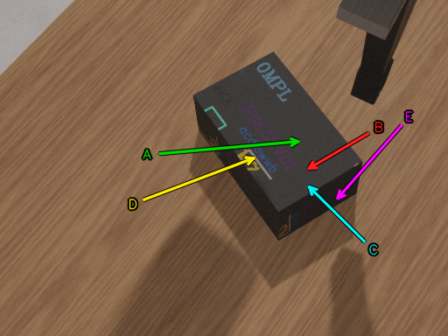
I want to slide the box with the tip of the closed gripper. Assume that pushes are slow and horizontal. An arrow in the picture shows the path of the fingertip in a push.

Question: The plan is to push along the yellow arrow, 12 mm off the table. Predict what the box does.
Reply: It slides along with almost no turn.
